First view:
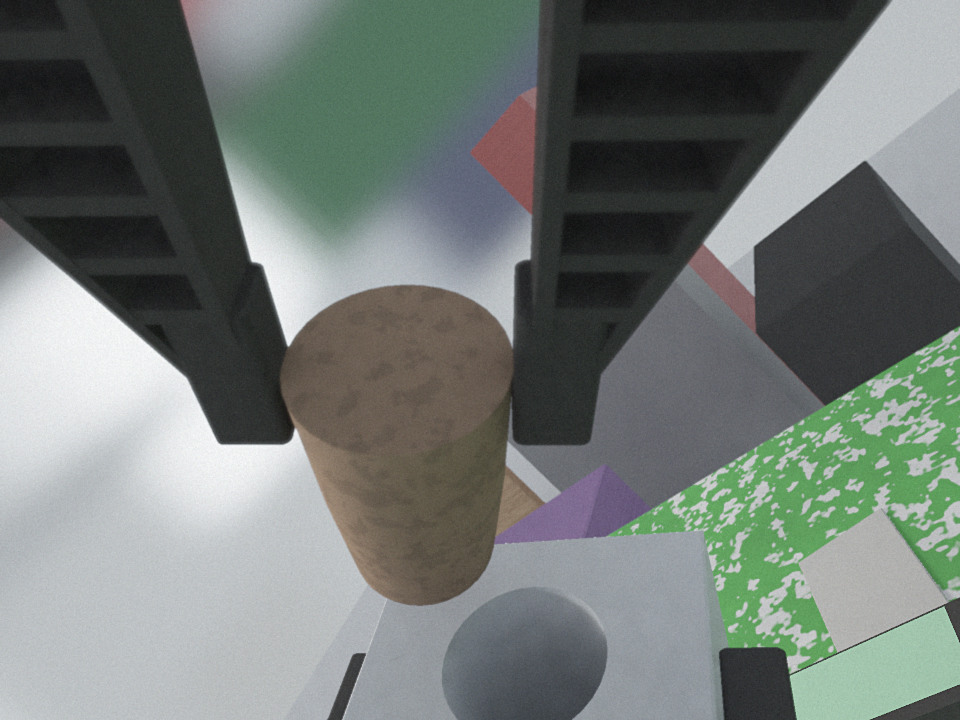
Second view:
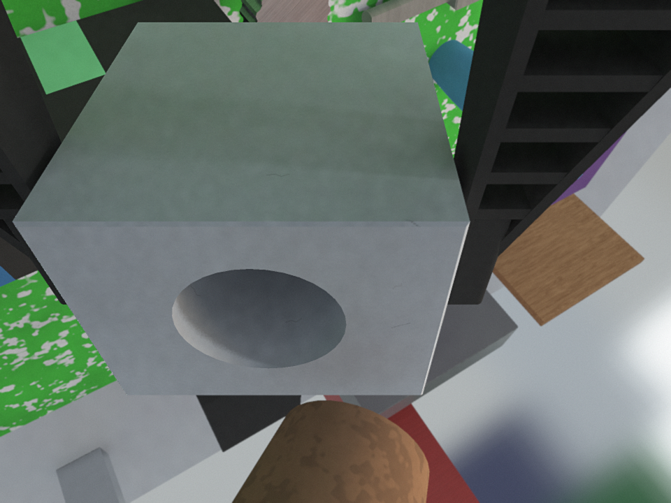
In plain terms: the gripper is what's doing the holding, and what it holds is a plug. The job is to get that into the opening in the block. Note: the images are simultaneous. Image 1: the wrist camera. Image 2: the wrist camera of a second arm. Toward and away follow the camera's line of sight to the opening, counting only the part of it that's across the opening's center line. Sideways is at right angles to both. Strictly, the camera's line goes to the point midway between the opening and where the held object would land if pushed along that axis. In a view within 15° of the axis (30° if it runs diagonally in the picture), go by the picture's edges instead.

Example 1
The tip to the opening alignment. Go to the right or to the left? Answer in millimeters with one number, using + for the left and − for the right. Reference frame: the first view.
-6.1

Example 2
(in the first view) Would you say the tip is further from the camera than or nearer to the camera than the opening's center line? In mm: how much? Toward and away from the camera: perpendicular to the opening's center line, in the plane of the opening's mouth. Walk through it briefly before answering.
The first view: tip at (424, 537), opening at (522, 656)
The second view: tip at (352, 454), opening at (260, 324)
Let g be the gap along the axis, d the offset away from the first view's camera, and s the offset to the right in the first view
s ≈ -6.1 mm
In the first view it looks 23.8 mm out along the axis: 0.62 g + 0.78 d + 0.03 s = 23.8
In the second view it looks 16.6 mm across the axis (right is positive): 0.68 d - 0.73 s = 16.6
Solving: g = 16.2 mm, d = 17.9 mm
=> Further, 17.9 mm

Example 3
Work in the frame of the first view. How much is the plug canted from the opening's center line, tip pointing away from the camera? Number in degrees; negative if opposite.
21

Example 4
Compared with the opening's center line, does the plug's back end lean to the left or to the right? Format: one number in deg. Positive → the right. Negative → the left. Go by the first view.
10

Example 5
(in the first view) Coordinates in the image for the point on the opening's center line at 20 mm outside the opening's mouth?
(484, 573)

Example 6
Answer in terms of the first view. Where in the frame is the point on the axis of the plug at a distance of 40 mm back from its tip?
(400, 381)

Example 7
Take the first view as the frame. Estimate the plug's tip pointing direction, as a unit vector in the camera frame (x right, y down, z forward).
[0.02, 0.68, 0.73]

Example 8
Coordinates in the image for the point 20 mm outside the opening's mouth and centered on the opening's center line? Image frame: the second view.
(245, 450)

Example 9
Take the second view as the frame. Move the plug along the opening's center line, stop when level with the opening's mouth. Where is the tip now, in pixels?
(350, 362)

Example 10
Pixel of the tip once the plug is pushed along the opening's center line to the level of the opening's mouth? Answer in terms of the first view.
(454, 599)
